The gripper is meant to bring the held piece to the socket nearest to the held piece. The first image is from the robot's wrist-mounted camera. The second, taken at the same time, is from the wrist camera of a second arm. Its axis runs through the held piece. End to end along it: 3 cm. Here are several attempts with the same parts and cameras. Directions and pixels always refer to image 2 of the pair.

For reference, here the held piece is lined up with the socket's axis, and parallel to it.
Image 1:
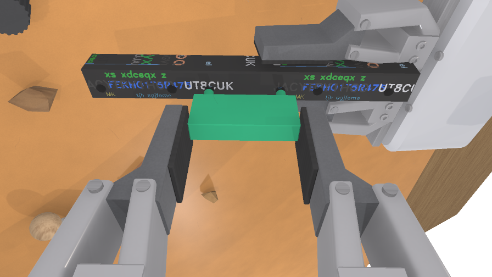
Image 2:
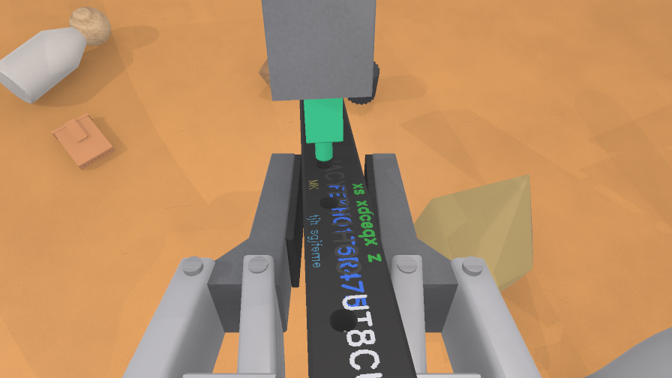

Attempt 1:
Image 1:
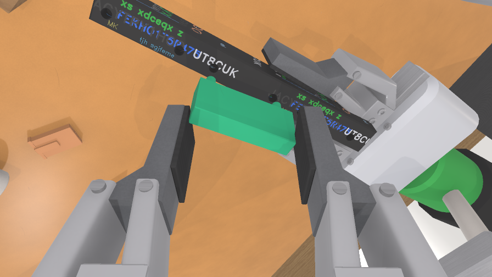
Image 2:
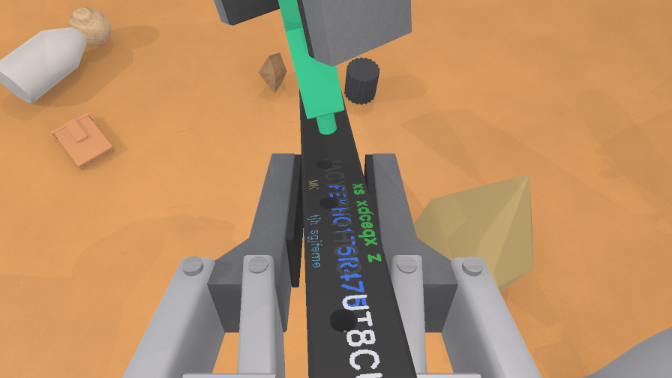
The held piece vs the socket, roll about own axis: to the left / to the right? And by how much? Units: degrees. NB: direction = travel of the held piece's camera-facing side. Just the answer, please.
4° right
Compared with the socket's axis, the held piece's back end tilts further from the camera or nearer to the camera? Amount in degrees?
4° nearer
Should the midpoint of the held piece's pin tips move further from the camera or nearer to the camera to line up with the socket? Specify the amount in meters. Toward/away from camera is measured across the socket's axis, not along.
0.000 m
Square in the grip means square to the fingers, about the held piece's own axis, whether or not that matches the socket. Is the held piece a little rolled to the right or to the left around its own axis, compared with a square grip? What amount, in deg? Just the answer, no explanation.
25° left

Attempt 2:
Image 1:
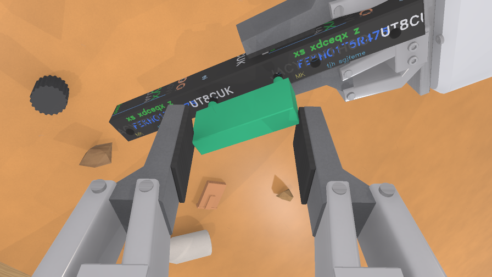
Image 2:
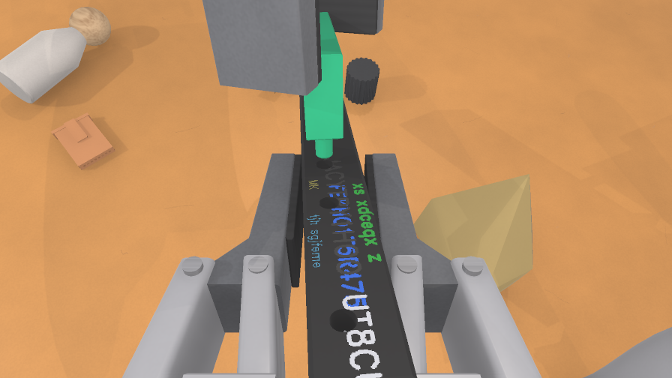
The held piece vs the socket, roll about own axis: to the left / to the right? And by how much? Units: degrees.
0°
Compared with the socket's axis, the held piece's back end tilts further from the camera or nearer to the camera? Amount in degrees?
0°
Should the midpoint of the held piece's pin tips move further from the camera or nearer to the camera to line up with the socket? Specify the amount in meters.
0.000 m
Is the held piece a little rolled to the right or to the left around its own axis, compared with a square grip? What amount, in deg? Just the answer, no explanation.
25° right

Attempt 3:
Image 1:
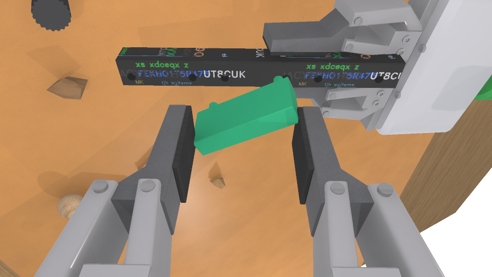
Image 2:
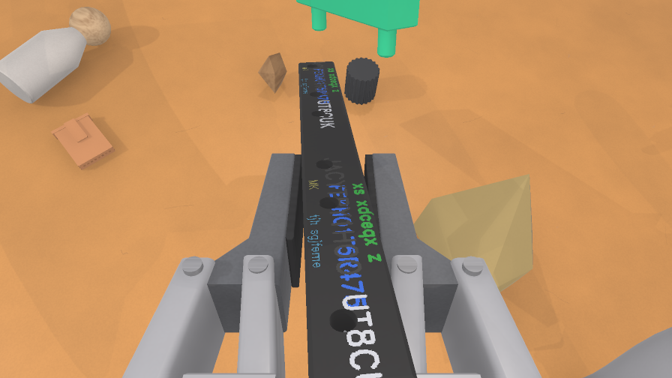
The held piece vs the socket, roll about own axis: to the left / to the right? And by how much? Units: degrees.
27° right
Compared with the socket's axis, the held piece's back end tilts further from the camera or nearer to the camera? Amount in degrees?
0°
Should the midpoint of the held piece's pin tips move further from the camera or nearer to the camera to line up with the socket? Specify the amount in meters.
0.007 m nearer
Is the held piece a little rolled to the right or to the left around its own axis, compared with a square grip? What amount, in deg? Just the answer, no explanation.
27° right
